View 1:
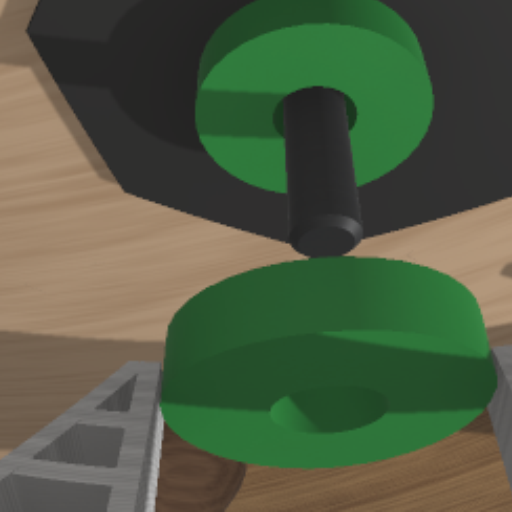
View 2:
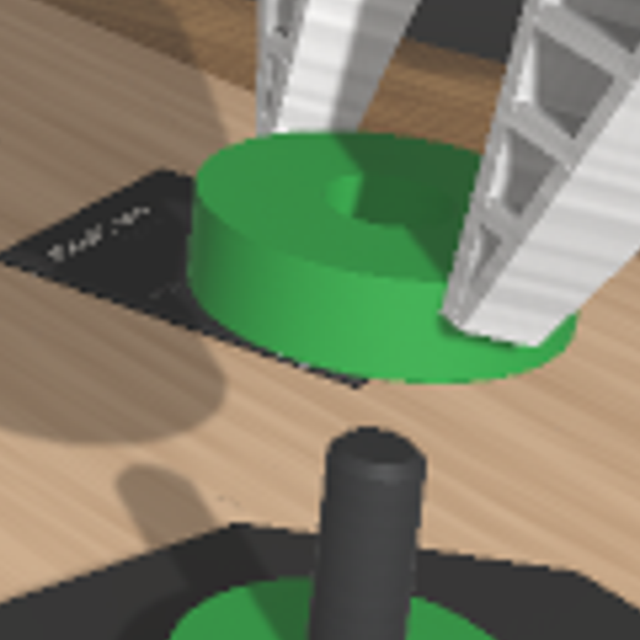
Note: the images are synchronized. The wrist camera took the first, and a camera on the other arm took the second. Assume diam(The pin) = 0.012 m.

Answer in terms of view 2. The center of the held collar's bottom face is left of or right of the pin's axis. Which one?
left

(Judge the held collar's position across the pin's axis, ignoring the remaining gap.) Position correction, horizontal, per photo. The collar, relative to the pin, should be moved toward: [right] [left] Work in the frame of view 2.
Right

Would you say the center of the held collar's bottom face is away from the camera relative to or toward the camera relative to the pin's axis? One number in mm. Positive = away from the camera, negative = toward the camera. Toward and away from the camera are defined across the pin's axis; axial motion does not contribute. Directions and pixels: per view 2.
1

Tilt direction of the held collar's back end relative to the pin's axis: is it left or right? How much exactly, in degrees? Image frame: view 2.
0 degrees
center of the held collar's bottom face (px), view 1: (324, 342)
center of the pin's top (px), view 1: (326, 243)
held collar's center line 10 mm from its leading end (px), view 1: (329, 399)
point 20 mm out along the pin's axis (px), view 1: (335, 344)
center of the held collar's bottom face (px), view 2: (379, 295)
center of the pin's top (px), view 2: (378, 445)
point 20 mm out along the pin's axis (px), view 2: (396, 290)
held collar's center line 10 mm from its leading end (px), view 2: (388, 216)
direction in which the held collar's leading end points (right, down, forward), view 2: [-0.07, 0.97, 0.21]
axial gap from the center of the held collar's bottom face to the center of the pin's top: 19 mm
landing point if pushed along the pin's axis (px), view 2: (362, 440)
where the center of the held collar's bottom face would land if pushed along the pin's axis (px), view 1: (317, 248)
